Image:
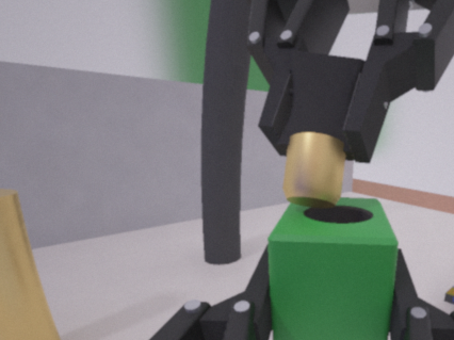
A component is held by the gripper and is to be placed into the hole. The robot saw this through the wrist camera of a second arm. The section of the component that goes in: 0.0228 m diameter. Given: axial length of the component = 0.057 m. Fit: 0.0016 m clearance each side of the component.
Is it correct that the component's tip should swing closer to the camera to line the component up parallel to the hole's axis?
No

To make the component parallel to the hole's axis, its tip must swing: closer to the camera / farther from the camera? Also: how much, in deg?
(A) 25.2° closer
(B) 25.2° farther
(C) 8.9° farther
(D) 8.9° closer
B

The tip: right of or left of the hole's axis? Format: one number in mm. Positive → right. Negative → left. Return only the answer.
-10.9

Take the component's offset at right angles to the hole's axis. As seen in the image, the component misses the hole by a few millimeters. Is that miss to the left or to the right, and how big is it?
To the left, 10.9 mm

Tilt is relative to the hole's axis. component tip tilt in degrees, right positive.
-5.5

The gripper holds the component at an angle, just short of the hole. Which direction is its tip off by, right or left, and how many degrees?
Left, 5.5 degrees

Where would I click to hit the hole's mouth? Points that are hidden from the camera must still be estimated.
(338, 213)

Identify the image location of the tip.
(310, 202)

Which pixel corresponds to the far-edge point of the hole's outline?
(337, 205)

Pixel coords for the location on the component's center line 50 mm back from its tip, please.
(325, 79)

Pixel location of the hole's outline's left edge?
(305, 212)

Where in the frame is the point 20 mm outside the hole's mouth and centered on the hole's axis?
(340, 161)

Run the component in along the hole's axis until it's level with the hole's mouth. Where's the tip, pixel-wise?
(310, 213)

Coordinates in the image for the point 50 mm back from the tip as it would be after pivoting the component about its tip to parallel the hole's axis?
(311, 55)
